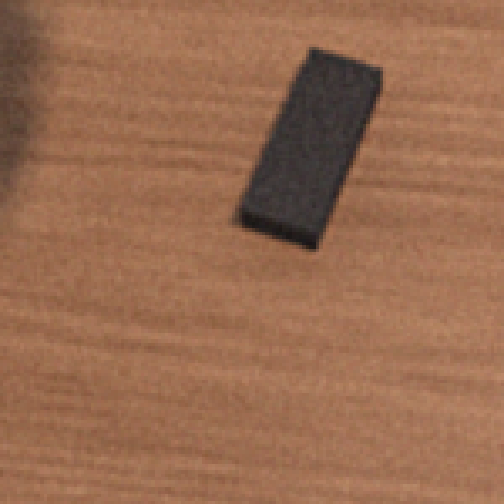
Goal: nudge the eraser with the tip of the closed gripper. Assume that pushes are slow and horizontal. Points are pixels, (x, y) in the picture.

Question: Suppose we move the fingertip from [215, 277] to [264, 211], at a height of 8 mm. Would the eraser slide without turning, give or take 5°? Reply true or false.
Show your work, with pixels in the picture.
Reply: In the picture, it goes mostly up.
The center of mass is at [313, 147].
The push's line passes through the center of mass.
Pushing up, through the center of mass, slides it with almost no turn.
Answer: true
